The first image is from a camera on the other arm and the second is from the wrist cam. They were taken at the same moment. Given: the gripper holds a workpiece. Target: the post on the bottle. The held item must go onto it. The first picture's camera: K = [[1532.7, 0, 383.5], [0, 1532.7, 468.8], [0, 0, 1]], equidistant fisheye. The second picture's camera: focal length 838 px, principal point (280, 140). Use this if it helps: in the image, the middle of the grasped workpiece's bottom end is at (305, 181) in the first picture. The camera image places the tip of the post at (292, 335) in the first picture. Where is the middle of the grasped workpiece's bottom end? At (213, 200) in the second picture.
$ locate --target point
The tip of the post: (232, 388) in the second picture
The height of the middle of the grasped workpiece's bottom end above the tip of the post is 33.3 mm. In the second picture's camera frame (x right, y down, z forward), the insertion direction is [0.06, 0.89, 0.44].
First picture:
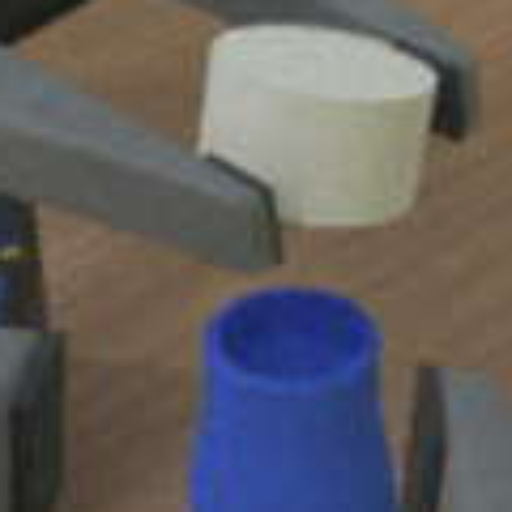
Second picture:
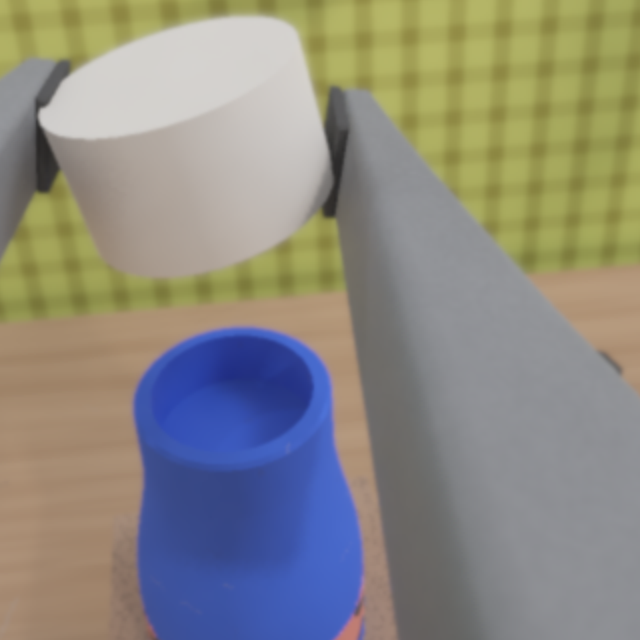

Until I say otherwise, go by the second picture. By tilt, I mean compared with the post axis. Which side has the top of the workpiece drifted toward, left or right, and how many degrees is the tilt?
Left, 11°
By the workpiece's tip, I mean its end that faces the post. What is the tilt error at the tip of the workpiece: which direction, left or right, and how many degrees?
Right, 11°
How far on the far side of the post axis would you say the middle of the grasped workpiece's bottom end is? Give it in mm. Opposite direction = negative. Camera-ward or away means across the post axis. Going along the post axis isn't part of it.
3.2
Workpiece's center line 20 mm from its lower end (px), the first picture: (323, 68)
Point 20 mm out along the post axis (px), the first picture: (292, 241)
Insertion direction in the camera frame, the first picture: [-0.04, 0.75, 0.66]
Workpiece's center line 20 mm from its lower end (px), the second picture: (171, 79)
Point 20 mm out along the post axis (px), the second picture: (220, 287)
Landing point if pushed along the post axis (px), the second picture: (233, 374)
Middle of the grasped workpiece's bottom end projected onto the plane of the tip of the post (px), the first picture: (304, 342)
